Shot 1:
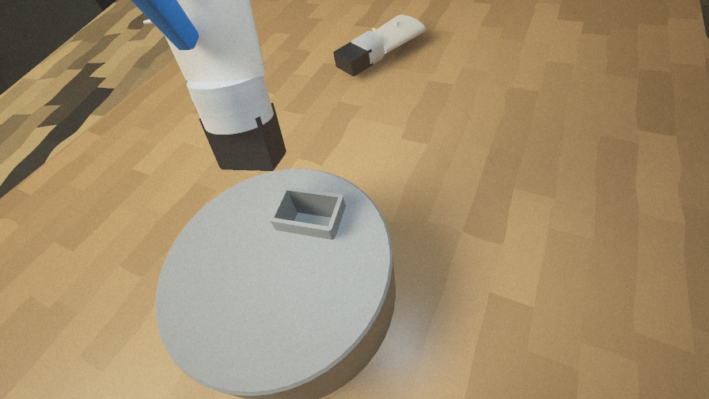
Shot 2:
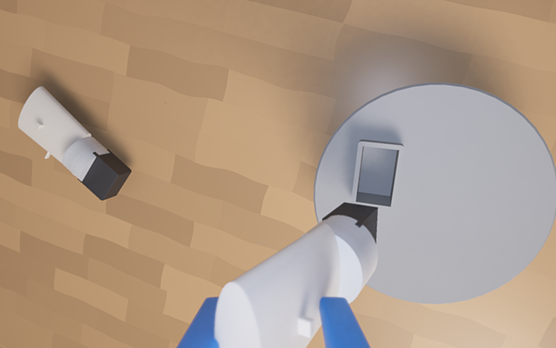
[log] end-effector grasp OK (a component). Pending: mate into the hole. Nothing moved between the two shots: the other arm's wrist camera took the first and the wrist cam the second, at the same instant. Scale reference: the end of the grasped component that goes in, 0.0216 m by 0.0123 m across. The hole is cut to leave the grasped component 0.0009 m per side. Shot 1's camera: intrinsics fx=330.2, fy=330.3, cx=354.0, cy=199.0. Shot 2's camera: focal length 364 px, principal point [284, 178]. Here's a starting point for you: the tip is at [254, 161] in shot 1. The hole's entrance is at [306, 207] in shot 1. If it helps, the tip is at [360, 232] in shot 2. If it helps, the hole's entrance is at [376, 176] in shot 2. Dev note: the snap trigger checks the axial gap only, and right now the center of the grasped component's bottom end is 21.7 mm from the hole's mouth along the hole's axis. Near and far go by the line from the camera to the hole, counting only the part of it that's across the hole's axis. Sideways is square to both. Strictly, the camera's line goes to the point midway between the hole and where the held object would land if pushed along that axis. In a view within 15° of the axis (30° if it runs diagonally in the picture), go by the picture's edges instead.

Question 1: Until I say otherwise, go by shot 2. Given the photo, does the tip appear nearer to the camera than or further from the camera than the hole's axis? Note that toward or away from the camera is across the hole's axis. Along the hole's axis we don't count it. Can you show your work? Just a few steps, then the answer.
Shot 2: tip at [360, 232], hole at [376, 176]
Shot 1: tip at [254, 161], hole at [306, 207]
Let g be the gap along the axis, d the offset away from shot 2's camera, and s the offset to the right in shot 2
s ≈ -3.2 mm
In shot 2 it looks 20.4 mm out along the axis: 0.21 g + 0.98 d + 0.05 s = 20.4
In shot 1 it looks 23.4 mm out along the axis: 0.62 g + 0.49 d - 0.61 s = 23.4
Solving: g = 21.7 mm, d = 16.3 mm
=> Further

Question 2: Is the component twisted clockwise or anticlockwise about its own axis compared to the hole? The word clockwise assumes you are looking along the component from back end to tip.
Anticlockwise

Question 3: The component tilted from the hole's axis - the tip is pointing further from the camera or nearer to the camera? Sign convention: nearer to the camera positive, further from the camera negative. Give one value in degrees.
3

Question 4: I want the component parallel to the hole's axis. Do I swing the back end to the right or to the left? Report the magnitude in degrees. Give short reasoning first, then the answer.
Tip at [360, 232]
50 mm back along its center line: [293, 301]
If it were straight, that would be at [347, 308]
The difference has a component of 55.6 px to the left
At about 4.22 px/mm, that's 55.6 / 4.22 = 13.2 mm
Its back end leans asin(13.2 / 50) = 15° that way, so its tip points to the right
=> 15° right

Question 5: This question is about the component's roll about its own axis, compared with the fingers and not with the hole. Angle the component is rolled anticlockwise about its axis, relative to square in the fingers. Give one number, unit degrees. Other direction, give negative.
1
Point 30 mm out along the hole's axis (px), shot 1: [283, 156]
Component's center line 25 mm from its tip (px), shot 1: [231, 96]
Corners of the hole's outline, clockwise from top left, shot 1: [286, 190], [338, 197], [328, 226], [273, 217]
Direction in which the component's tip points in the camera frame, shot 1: [0.11, 0.78, 0.61]
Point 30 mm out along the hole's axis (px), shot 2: [375, 195]
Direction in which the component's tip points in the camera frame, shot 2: [0.51, -0.22, 0.83]
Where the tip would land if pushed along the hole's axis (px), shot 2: [363, 213]
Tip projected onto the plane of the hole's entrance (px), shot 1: [273, 196]

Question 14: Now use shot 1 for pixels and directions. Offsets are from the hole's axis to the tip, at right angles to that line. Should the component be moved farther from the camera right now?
No

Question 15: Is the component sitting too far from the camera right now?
Yes
